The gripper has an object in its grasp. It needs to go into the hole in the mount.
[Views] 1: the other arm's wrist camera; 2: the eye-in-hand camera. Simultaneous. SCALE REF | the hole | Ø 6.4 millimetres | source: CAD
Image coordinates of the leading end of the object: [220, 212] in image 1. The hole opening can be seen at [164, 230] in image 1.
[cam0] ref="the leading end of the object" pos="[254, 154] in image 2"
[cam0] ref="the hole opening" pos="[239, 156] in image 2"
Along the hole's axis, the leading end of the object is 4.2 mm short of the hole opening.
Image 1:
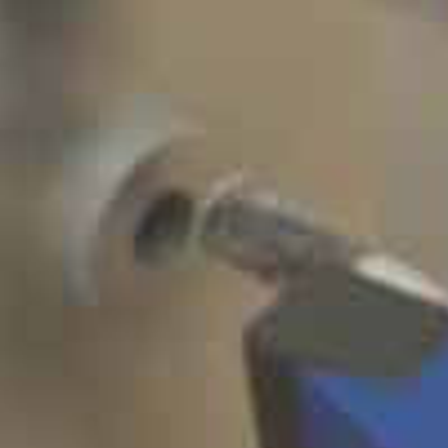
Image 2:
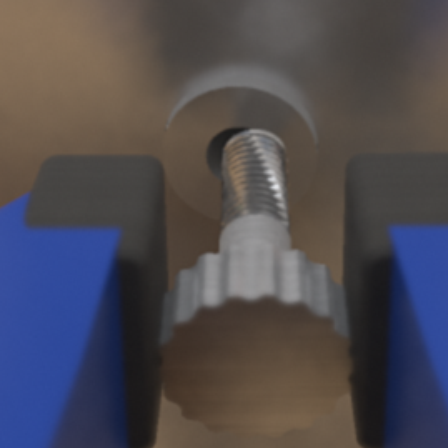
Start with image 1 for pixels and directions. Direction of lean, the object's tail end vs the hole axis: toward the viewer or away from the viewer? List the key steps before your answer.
If it were straight, the object would be seen about 55° from end-on
It's seen about 62° from end-on
Its tail end leans 62 - 55 = 7° away from the viewer, so its tip points toward the viewer
Answer: away
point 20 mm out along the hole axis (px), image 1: [378, 343]
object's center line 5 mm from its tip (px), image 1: [276, 243]
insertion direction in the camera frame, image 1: [-0.74, -0.35, 0.58]
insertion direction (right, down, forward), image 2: [0.04, -0.43, 0.90]
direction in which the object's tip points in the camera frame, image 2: [-0.02, -0.53, 0.85]
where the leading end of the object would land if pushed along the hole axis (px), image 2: [257, 134]
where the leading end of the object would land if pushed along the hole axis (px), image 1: [178, 190]
